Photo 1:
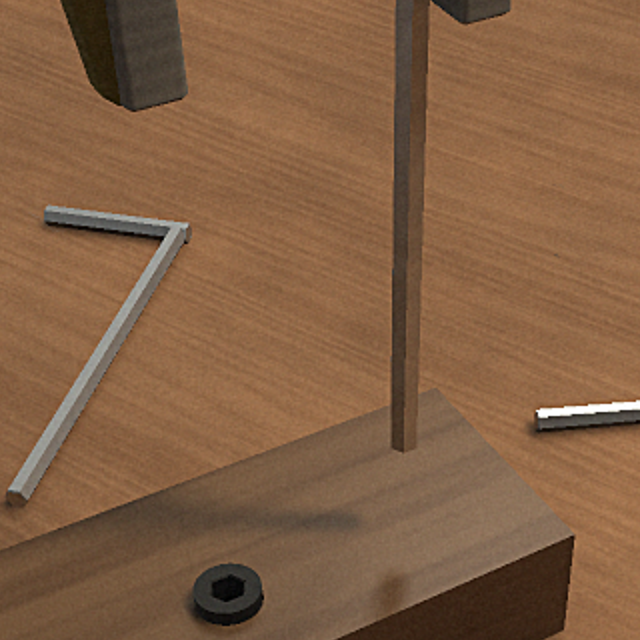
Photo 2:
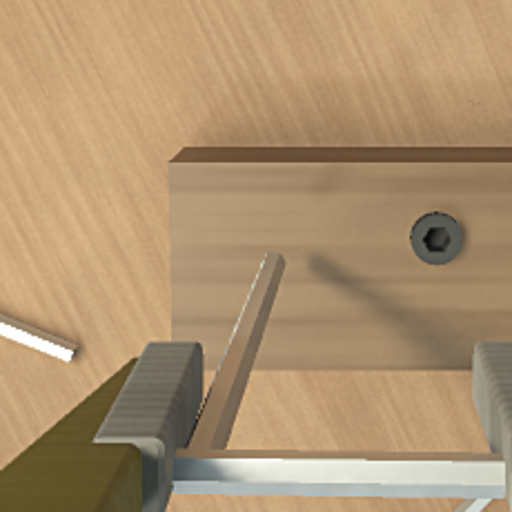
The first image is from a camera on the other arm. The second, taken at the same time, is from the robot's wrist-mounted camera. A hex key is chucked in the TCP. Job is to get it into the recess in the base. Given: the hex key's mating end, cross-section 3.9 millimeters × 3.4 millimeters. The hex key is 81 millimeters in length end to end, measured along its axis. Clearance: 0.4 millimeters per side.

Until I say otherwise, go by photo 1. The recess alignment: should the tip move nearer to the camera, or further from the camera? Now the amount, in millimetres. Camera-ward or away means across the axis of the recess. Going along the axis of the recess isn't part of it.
nearer, 12.3 mm
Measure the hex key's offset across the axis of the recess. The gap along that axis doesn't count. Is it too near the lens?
No
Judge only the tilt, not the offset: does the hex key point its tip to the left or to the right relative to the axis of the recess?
left
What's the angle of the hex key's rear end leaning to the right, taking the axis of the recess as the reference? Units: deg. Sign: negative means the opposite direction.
2
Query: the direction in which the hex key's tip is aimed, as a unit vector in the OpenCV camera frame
[-0.04, 0.69, 0.72]
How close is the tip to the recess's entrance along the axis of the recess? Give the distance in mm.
11.8 mm
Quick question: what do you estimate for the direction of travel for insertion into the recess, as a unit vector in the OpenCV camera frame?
[-0.02, 0.68, 0.73]
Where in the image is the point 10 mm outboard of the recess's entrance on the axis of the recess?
(219, 533)
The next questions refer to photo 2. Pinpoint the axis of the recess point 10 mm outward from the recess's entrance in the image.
(442, 253)
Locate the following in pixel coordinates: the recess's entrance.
(437, 240)
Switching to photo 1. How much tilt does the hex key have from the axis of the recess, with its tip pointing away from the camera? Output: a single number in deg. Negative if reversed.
-1
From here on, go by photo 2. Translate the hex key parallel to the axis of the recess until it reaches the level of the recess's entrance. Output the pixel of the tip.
(278, 246)
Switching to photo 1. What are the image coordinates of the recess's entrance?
(227, 587)
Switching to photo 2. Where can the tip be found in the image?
(274, 262)
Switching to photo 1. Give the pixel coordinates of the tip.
(403, 444)
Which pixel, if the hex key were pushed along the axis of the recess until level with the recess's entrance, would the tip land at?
(404, 509)
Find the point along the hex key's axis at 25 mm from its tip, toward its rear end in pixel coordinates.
(406, 282)
